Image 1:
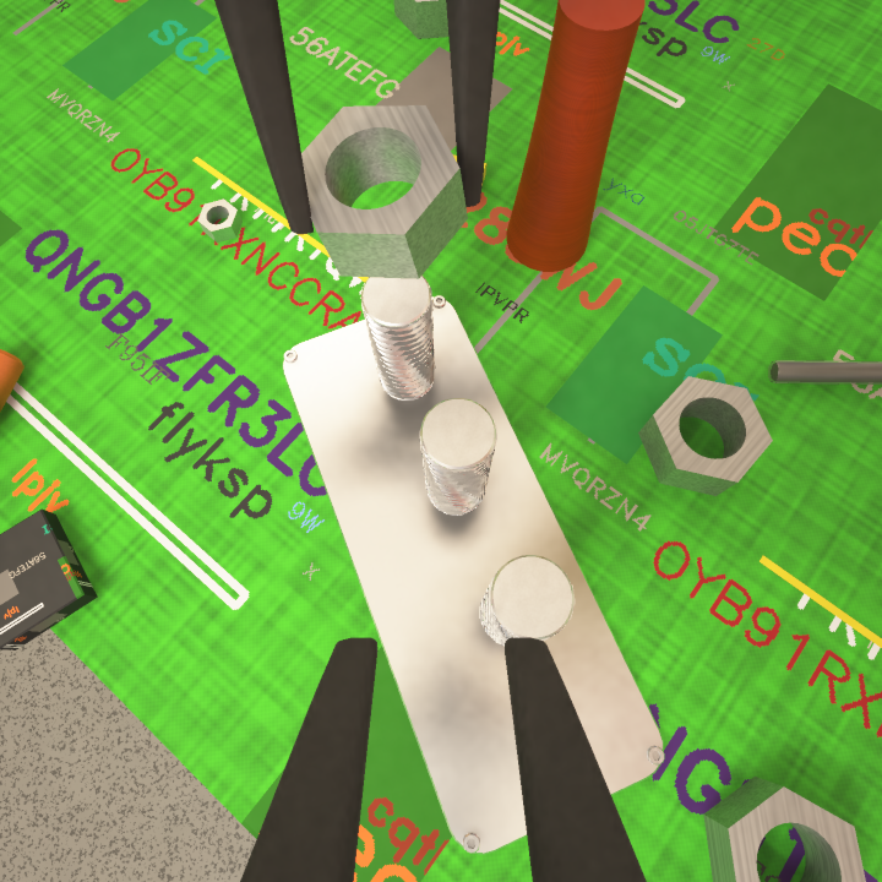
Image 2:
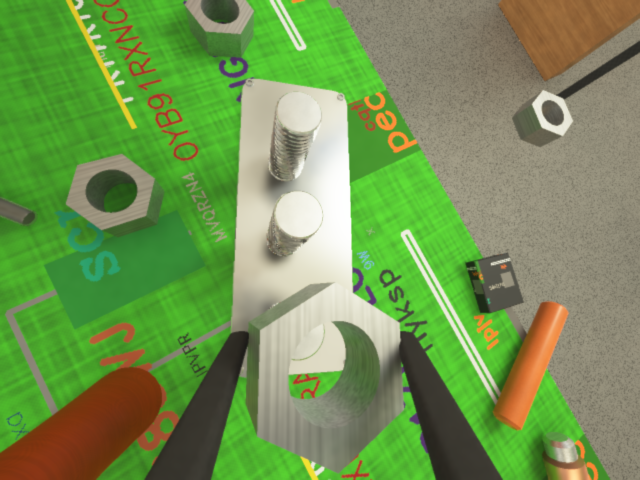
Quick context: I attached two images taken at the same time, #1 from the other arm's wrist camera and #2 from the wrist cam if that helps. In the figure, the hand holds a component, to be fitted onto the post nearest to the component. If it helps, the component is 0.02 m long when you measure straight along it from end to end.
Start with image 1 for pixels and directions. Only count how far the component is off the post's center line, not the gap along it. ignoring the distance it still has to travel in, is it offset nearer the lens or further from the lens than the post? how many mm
further from the lens, 3.6 mm
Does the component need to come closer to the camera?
Yes.
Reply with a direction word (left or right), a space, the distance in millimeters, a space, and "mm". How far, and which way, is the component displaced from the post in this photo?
right 1.3 mm
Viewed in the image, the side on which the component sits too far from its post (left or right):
Right
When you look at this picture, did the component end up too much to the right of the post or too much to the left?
right
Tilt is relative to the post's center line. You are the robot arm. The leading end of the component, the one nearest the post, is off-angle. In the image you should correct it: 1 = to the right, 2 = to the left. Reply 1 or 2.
2
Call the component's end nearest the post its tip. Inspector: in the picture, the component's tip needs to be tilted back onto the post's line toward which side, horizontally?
Left
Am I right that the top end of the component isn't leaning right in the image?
Yes
